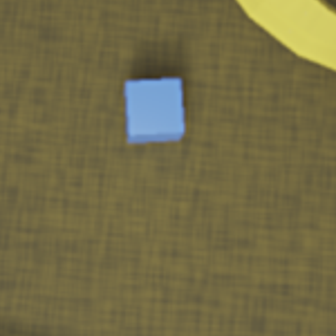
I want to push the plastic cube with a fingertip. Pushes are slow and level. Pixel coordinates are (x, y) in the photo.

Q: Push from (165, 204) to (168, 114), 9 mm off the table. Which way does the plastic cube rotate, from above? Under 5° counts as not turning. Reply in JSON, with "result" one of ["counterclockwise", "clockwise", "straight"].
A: {"result": "counterclockwise"}
